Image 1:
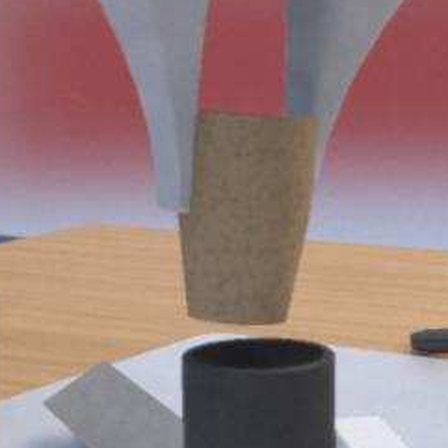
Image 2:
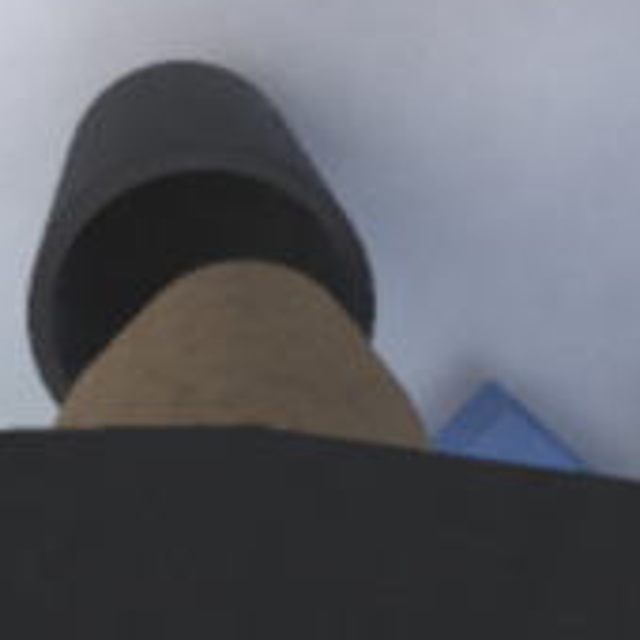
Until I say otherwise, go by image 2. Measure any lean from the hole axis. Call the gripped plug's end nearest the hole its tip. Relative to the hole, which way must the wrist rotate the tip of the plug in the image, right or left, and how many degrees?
Left, 5.8 degrees
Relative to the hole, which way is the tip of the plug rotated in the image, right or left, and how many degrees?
Right, 5.8 degrees
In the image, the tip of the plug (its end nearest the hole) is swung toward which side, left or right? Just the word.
right
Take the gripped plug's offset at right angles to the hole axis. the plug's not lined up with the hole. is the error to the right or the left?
to the right
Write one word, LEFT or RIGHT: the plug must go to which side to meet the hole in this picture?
LEFT
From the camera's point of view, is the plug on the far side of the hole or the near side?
The far side
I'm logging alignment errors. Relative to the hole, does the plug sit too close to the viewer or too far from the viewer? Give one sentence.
It sits too far from the viewer.
